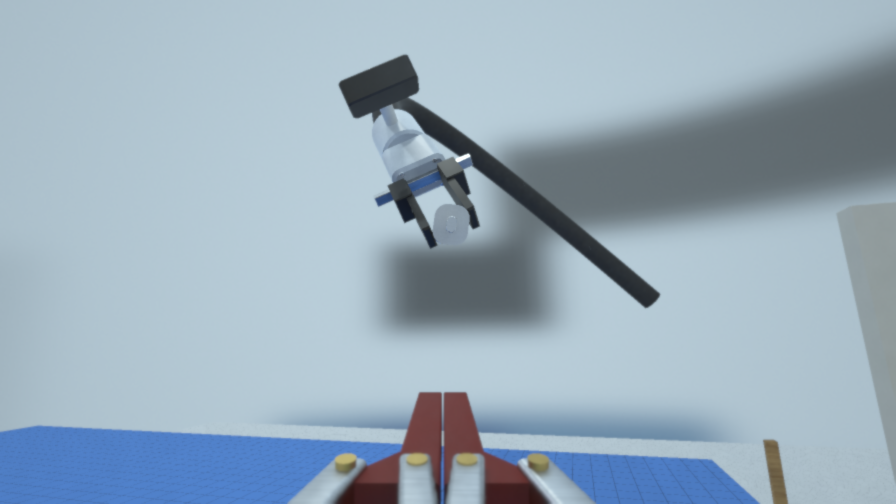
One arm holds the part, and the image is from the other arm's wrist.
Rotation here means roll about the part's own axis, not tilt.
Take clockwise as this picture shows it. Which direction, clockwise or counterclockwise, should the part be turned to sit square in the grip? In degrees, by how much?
counterclockwise, 31°
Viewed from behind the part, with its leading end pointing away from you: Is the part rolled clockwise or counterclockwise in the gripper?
counterclockwise
